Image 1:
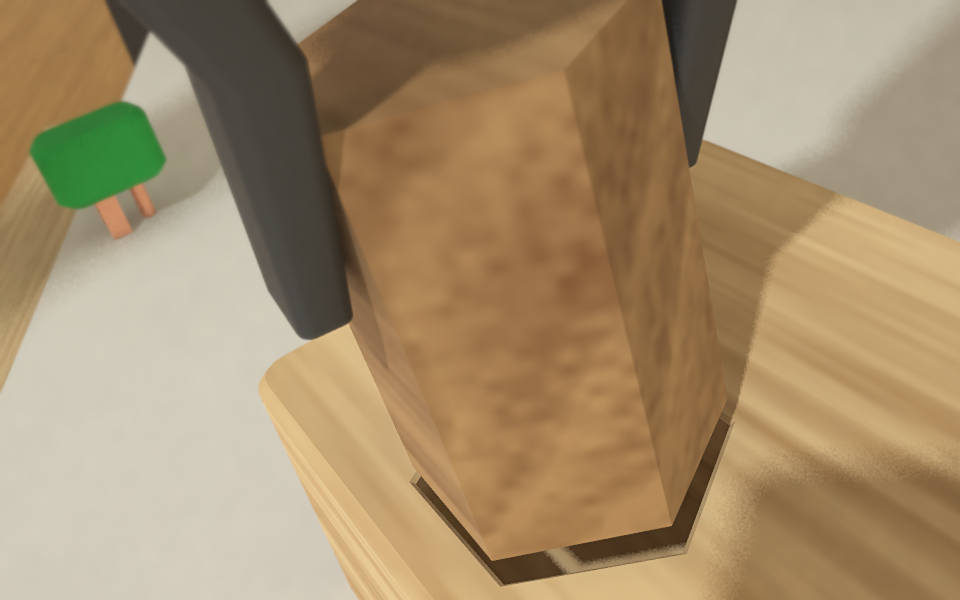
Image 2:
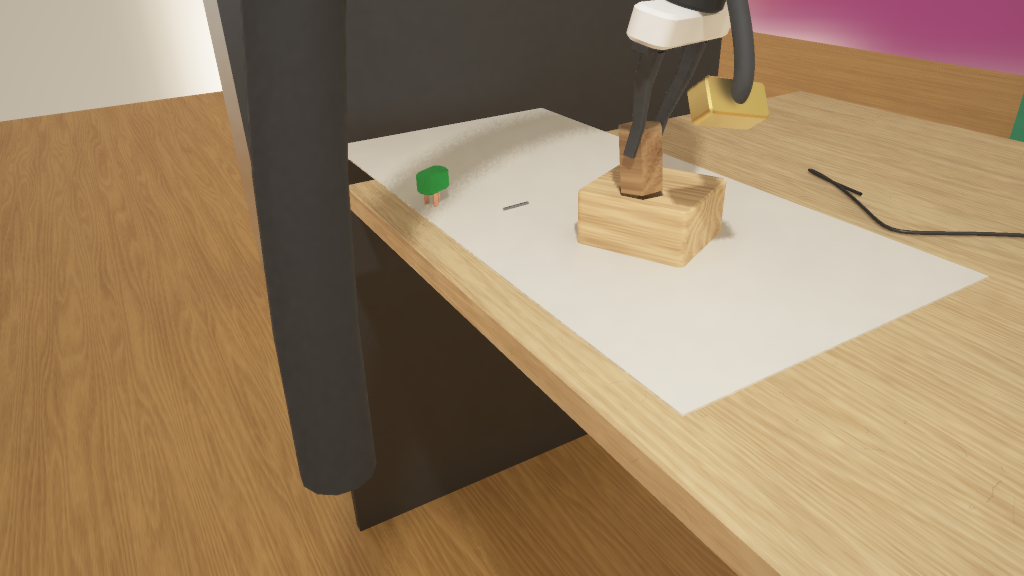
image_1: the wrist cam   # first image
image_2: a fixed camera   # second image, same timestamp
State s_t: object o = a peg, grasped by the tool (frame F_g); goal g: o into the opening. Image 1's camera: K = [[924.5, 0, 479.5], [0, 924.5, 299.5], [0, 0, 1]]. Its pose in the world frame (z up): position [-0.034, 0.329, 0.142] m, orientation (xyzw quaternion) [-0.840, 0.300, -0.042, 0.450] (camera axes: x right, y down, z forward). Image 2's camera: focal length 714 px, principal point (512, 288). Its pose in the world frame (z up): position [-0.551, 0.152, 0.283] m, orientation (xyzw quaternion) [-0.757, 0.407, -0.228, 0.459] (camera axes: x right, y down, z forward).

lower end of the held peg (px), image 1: (566, 433)
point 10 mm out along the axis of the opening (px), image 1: (558, 397)
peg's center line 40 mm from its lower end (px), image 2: (640, 143)
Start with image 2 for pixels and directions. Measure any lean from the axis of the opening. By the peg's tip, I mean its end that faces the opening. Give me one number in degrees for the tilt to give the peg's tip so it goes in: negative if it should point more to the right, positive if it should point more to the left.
+4°
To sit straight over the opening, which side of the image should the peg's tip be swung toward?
Left
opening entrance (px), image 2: (640, 191)
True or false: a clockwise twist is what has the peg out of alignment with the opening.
True
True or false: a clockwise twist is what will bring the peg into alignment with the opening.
False
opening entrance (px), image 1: (570, 451)
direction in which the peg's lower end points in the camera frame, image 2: [0.11, 0.87, 0.47]
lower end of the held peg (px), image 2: (641, 187)
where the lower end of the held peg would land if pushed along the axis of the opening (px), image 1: (569, 451)
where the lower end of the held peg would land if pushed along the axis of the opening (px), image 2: (640, 191)
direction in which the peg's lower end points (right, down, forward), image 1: [0.27, 0.79, 0.56]
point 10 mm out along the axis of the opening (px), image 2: (641, 180)
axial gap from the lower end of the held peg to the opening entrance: 3 mm
